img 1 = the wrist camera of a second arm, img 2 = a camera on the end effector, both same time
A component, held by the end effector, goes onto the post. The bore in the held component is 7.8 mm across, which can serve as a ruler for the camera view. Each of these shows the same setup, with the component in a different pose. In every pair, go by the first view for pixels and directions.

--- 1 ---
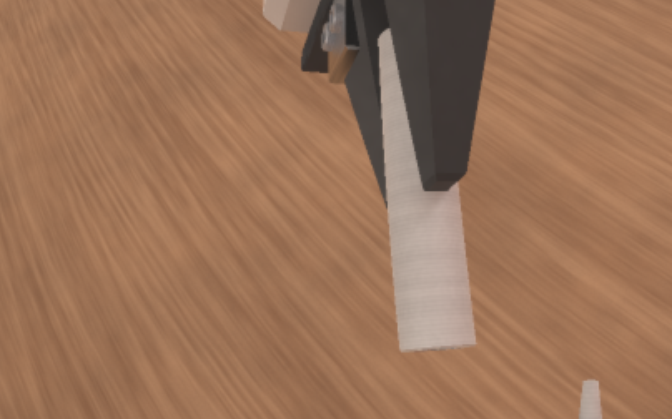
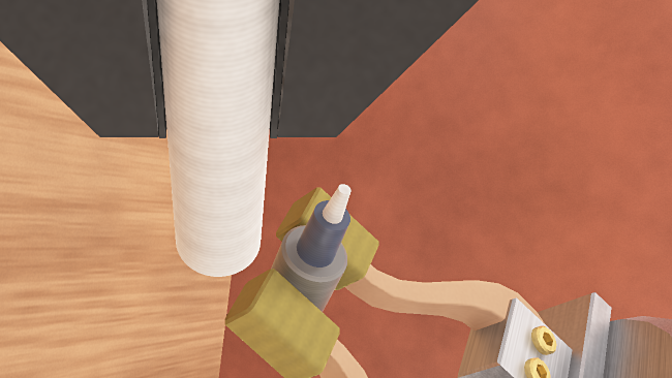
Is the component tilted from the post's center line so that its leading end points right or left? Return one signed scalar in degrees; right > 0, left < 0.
8
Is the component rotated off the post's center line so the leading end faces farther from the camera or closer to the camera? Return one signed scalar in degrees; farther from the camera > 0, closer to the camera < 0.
-8
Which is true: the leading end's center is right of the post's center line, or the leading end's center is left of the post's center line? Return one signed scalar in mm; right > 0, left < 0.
-21.1
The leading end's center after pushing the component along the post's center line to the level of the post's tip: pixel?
(438, 365)

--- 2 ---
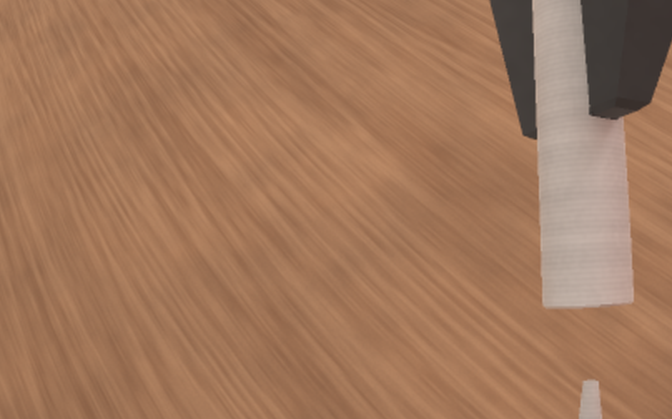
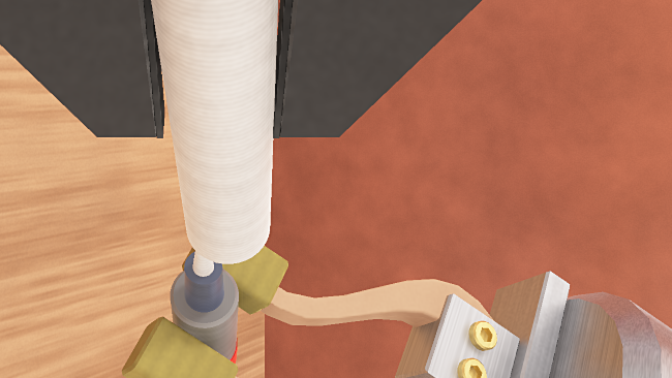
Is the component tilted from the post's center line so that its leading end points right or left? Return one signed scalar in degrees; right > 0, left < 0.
2
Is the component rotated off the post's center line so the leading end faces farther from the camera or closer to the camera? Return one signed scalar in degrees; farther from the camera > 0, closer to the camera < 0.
-1
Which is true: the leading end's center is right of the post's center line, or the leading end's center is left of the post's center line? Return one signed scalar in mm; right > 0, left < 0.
-0.3
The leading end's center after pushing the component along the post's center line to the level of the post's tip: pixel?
(588, 387)

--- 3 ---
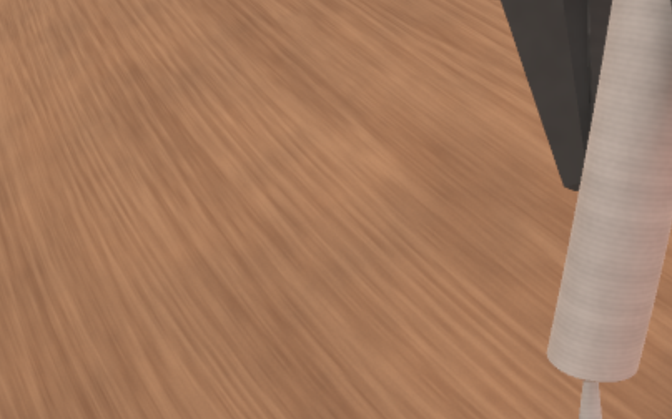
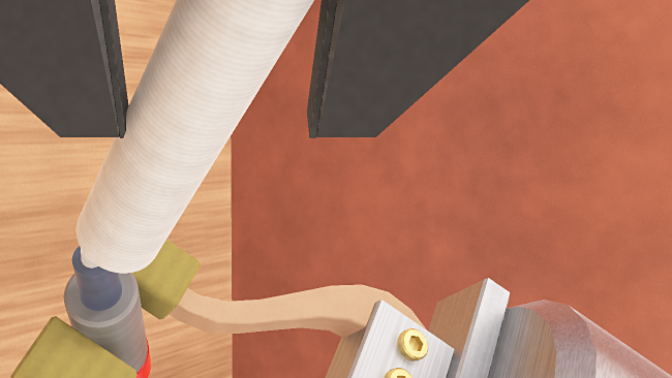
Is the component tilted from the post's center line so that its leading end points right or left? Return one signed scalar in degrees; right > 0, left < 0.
-11
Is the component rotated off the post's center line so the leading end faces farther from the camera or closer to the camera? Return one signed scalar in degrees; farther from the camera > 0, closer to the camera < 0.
18
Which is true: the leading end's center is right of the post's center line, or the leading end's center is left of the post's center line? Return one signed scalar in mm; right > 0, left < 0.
0.1
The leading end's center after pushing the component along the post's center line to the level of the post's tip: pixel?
(591, 388)

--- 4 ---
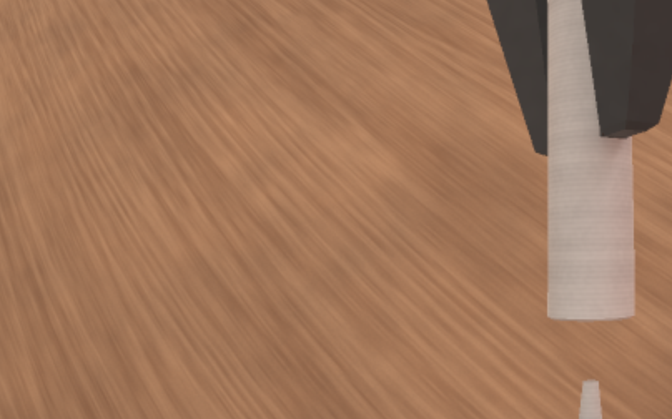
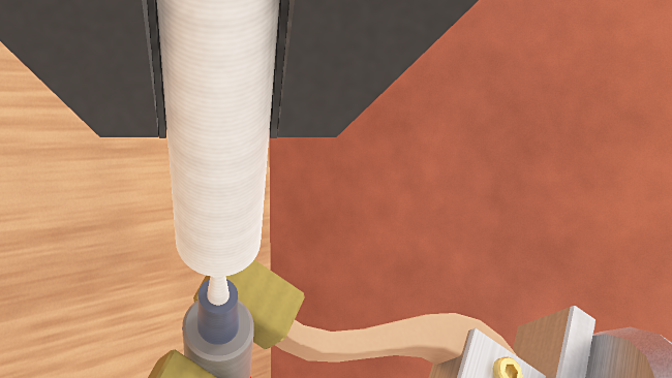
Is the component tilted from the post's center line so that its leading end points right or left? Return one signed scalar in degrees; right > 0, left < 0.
0
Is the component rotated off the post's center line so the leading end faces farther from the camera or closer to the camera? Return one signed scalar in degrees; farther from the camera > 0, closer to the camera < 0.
0
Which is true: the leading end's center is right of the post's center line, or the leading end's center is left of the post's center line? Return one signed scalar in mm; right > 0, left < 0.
0.0
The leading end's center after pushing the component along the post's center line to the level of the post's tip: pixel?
(590, 381)
